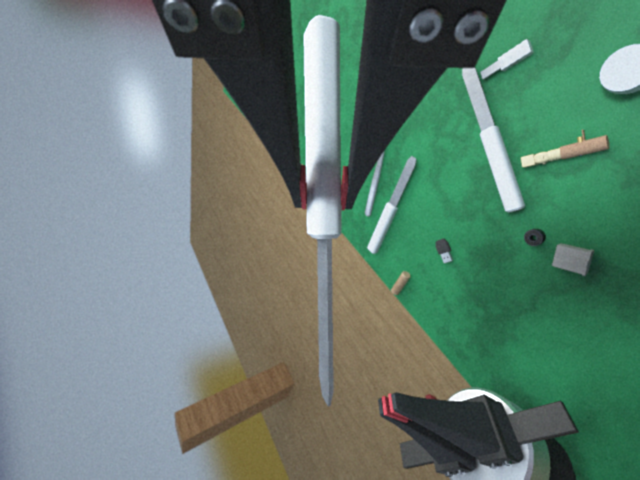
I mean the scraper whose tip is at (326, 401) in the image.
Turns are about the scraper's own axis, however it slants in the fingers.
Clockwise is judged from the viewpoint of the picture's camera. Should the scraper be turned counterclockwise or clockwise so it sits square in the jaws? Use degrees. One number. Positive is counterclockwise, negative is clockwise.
-18
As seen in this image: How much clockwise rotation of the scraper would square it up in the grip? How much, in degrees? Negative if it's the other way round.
18
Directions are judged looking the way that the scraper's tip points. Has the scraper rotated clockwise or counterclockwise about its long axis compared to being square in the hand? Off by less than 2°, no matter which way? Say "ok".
Counterclockwise
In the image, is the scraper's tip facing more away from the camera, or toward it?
Away
